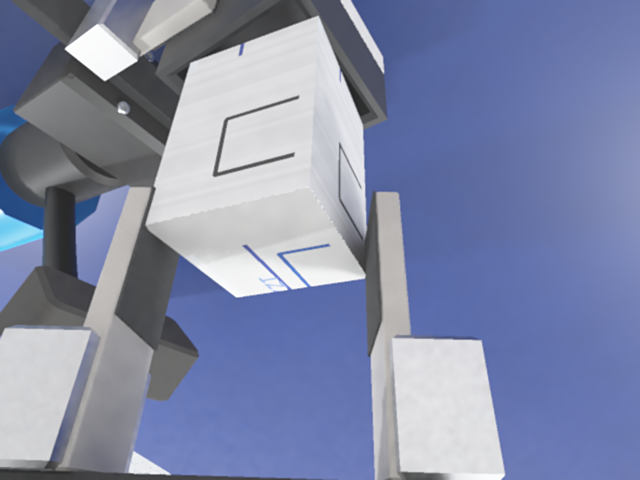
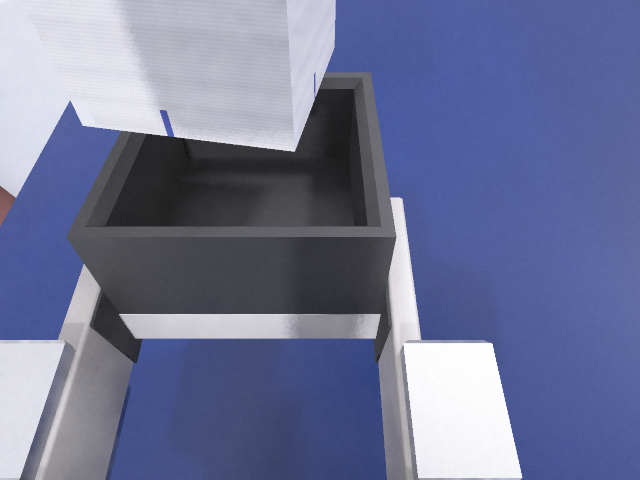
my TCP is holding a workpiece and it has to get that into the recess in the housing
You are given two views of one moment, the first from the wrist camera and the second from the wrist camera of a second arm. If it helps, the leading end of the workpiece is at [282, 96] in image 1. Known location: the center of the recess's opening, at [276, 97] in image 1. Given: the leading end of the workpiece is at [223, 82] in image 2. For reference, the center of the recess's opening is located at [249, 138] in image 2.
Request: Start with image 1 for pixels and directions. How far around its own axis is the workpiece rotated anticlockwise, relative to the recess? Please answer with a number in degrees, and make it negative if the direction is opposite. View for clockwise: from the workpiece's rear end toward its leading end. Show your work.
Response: Across its leading end, its midline runs from [227, 113] to [343, 77]
Matched to the recess, that would run from [234, 121] to [337, 66]
So it's rolled about 11° clockwise
Answer: -11

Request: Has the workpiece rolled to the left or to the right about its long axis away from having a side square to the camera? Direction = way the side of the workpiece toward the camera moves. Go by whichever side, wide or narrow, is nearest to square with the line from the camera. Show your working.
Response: Across its leading end, its midline runs from [227, 113] to [343, 77]
Square to the camera, that would run from [217, 86] to [345, 105]
So it's rolled about 31° to the left
Answer: Left

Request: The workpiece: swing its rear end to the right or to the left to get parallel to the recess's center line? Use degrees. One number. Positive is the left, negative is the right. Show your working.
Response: Leading end at [282, 96]
50 mm back along its center line: [267, 233]
If it were straight, that would be at [267, 233]
The difference has a component of 0.0 px to the right
At about 4.13 px/mm, that's 0.0 / 4.13 = 0.0 mm
Its rear end leans asin(0.0 / 50) = 0° that way
Answer: 0

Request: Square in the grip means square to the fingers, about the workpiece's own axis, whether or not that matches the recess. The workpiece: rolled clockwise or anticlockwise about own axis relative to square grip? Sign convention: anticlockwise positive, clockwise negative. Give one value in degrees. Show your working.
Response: Across its leading end, its midline runs from [227, 113] to [343, 77]
Square in the fingers, that would run from [219, 95] to [346, 97]
So it's rolled about 21° anticlockwise
Answer: 21

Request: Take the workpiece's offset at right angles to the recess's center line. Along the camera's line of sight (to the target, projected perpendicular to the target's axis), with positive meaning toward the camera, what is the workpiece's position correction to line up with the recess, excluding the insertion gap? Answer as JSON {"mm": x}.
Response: {"mm": -8.3}

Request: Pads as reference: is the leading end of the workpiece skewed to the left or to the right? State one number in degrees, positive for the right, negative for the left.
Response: 0
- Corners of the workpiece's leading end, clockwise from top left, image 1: [190, 62], [318, 15], [362, 125], [257, 153]
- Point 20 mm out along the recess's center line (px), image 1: [271, 141]
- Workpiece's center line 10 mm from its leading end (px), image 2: [214, 32]
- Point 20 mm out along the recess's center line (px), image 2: [234, 41]
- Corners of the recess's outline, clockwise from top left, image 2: [164, 81], [354, 81], [368, 218], [100, 218]
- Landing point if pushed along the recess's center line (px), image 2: [230, 119]
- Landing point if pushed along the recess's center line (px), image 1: [284, 77]
